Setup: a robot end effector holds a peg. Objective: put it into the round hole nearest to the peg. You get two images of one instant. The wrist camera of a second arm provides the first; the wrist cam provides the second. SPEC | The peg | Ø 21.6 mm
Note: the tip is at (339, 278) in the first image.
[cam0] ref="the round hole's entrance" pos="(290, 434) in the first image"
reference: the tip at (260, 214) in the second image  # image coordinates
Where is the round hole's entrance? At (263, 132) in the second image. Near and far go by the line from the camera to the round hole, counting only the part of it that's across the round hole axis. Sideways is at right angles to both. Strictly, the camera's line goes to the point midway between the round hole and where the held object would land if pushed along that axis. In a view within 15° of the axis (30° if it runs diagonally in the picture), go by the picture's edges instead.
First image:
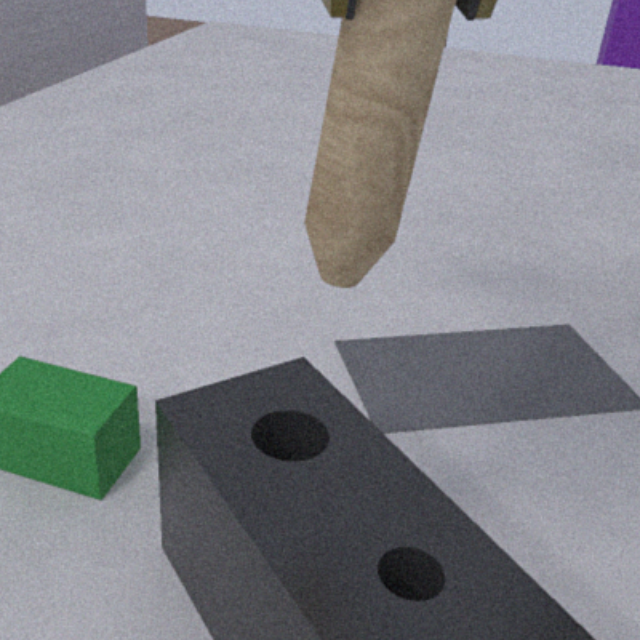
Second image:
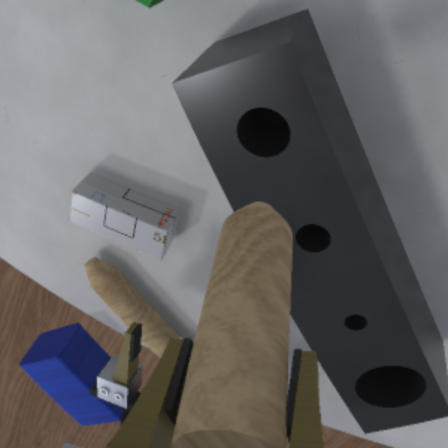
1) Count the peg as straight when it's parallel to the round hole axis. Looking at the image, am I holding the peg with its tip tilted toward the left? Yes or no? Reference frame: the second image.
Yes
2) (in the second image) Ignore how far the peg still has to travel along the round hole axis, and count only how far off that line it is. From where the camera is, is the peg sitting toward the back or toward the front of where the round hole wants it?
back
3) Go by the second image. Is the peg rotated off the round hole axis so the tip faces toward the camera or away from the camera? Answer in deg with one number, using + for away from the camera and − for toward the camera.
2.3
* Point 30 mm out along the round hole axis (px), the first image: (296, 346)
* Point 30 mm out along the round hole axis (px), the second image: (247, 167)
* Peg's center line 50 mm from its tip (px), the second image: (245, 321)
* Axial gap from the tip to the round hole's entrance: 52.3 mm
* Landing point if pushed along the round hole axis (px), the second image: (284, 144)
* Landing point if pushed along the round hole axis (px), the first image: (322, 443)
